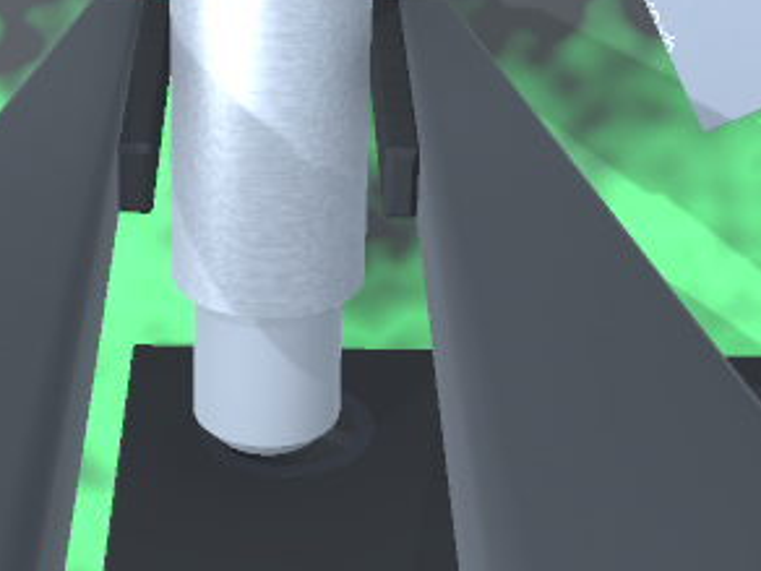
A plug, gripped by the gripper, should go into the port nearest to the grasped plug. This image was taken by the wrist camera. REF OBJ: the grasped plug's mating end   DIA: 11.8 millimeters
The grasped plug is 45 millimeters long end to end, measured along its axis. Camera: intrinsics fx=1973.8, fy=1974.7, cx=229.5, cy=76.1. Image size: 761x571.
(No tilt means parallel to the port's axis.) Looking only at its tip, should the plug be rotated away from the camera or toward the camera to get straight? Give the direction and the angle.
Away from the camera, 3°
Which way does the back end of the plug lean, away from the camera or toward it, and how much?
Away from the camera, 3 degrees.
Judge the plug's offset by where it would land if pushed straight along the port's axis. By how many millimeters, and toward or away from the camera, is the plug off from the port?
4 mm toward the camera.
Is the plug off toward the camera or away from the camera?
toward the camera
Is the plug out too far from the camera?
No
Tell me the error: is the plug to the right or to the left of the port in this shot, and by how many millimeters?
To the left, 2 millimeters
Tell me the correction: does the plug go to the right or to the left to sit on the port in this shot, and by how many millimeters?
To the right, 2 millimeters
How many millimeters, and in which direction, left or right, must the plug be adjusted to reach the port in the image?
2 mm, right
